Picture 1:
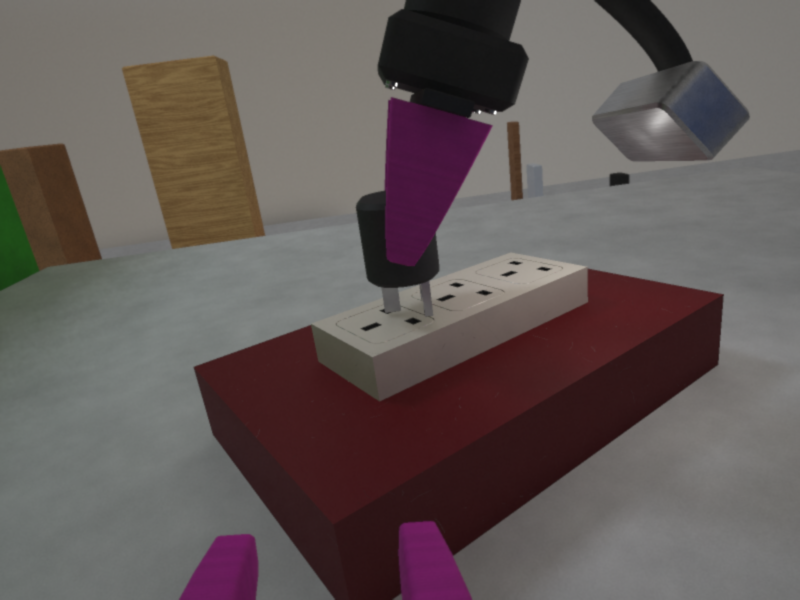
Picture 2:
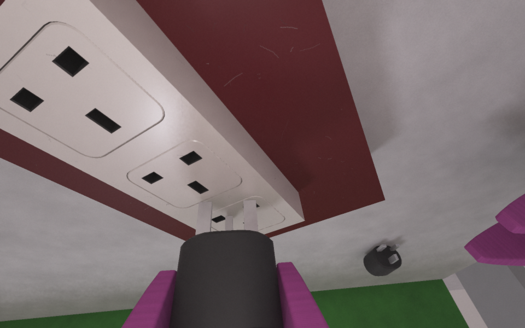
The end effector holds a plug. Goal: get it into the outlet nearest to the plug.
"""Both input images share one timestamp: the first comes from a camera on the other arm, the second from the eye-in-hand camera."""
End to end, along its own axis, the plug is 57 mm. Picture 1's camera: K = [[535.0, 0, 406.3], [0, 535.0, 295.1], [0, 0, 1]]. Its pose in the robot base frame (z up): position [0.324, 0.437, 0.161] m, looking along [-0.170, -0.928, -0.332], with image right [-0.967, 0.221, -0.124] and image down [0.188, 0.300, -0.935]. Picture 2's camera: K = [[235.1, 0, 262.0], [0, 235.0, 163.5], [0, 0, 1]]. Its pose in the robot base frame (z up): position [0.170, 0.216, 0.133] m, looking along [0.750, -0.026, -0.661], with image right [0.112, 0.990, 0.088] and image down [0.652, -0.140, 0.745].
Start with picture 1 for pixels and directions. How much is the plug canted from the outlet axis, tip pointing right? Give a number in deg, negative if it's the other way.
0
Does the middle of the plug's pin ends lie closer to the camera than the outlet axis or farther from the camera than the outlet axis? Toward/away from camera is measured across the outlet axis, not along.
farther
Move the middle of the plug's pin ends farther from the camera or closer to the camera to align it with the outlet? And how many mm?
closer, 8.0 mm
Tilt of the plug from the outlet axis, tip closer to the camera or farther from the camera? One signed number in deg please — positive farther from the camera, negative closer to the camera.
0
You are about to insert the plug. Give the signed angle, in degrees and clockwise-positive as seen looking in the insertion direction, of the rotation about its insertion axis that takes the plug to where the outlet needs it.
-33°
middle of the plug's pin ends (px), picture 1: [407, 309]
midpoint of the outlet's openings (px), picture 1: [384, 321]
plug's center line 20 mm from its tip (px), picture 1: [402, 270]
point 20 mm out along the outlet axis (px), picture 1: [378, 282]
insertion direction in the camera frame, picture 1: [0.12, 0.94, 0.33]
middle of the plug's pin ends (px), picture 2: [228, 212]
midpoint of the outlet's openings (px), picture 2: [243, 219]
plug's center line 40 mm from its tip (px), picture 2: [228, 294]
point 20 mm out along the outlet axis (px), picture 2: [245, 253]
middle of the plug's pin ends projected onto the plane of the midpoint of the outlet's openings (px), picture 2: [228, 209]
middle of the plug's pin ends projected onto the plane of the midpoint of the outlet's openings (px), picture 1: [408, 312]
